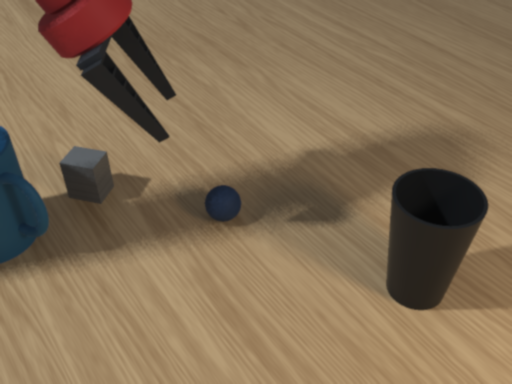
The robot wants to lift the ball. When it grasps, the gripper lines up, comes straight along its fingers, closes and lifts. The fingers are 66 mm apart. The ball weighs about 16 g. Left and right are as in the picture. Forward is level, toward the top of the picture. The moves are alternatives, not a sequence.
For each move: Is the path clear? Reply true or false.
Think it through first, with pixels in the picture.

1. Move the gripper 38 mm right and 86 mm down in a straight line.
Path of the gripper's tip: (168, 117) to (215, 190)
Height above the table: 121 mm to 34 mm
Nothing is in the way.
Answer: true

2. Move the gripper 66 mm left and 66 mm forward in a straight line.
Path of the gripper's tip: (168, 117) to (109, 81)
Height above the table: 121 mm to 121 mm
Nothing is in the way.
Answer: true
